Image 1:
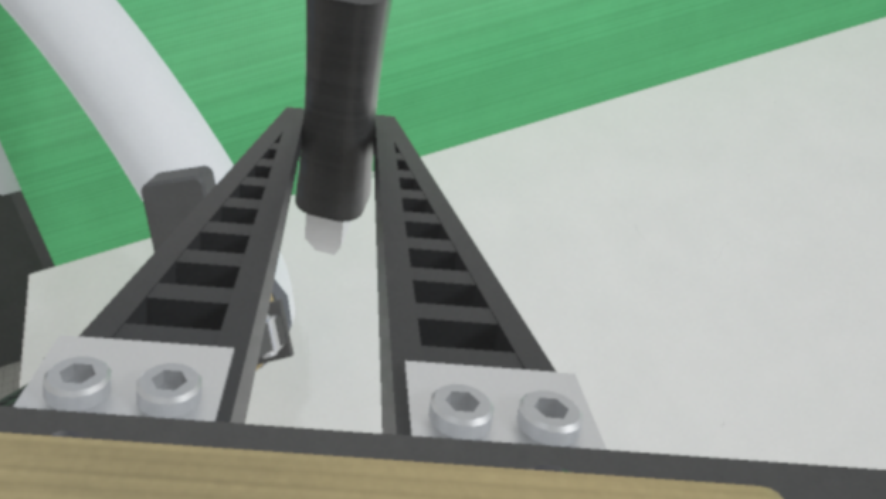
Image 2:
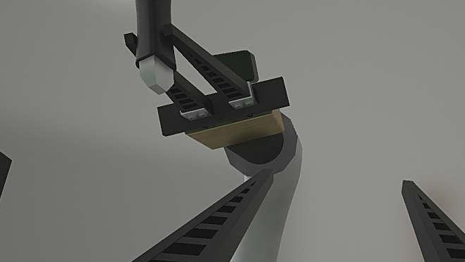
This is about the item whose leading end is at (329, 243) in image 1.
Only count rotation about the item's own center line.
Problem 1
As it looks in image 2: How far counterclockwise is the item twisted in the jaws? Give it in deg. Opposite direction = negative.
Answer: 13
